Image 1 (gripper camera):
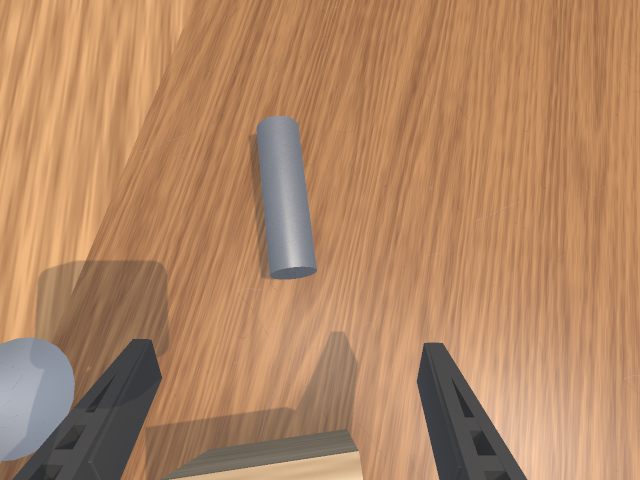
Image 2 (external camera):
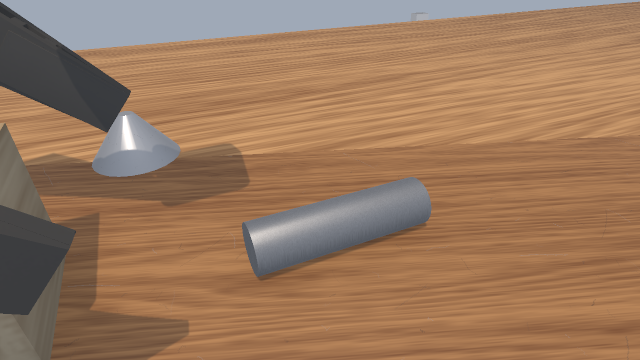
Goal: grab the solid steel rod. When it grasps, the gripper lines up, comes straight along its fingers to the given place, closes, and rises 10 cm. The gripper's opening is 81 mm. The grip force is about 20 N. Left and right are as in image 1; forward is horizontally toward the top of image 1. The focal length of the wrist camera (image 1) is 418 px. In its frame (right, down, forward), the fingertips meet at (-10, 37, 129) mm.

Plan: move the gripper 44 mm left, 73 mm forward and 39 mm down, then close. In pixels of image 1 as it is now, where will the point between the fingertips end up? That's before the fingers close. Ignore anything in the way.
(202, 197)

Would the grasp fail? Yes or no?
Yes

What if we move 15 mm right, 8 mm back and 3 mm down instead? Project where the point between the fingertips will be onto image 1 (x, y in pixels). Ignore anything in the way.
(335, 388)

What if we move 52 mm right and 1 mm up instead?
(458, 360)
